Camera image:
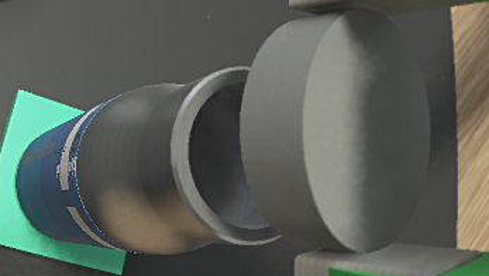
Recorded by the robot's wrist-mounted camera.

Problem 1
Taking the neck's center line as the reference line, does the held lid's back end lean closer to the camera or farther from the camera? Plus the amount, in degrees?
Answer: Farther, 13°
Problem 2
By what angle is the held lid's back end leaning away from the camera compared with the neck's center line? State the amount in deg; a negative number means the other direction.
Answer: 13
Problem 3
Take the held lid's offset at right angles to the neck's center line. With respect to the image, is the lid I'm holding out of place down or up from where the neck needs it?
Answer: up
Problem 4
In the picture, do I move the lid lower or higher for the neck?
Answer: Move it lower in the picture.
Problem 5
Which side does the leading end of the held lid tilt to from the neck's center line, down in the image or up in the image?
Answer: Up
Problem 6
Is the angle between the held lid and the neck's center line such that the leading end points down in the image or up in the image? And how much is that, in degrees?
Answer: Up, 8°
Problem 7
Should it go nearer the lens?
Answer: Yes
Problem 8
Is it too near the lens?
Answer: No
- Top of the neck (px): (253, 154)
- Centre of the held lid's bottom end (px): (316, 131)
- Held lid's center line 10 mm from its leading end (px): (366, 130)
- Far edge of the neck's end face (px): (319, 141)
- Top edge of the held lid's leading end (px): (306, 18)
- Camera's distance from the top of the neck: 11.4 cm
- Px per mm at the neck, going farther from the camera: 4.5
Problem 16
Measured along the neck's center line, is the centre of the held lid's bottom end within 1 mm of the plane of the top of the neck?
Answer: No
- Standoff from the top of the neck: 13 mm
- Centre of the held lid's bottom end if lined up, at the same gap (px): (296, 147)
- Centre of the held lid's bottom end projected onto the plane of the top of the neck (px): (273, 140)
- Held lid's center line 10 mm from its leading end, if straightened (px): (356, 123)
